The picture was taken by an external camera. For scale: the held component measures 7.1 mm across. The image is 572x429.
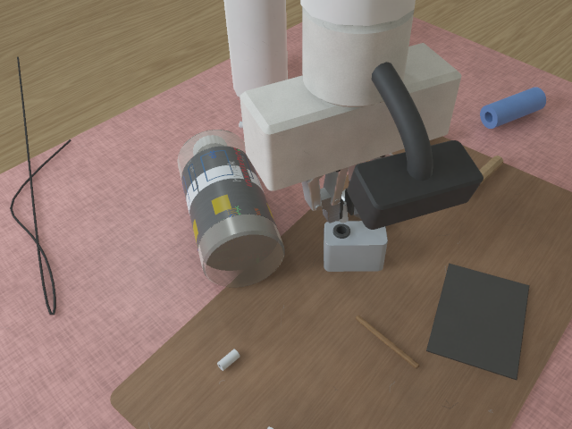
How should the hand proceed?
Swing the held component's top 7.6° right and 11.2° to the near side, pivoting on its leading end. Move the held component 0.8 mm left and 3.7 mm to the near side. Then push it straight in.

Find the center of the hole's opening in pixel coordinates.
(341, 229)

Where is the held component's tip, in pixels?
(343, 220)

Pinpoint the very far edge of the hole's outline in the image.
(342, 226)

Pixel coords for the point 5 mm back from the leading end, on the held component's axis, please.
(343, 214)

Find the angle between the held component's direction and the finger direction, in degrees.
13.3°

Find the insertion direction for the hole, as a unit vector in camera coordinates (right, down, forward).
[0.02, 0.67, 0.74]

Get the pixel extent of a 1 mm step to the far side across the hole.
0.9

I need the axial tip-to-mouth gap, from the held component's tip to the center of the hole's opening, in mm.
7.4 mm

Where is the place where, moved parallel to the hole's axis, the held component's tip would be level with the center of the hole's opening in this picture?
(343, 226)

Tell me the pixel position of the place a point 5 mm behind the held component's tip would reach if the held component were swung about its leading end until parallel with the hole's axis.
(343, 215)
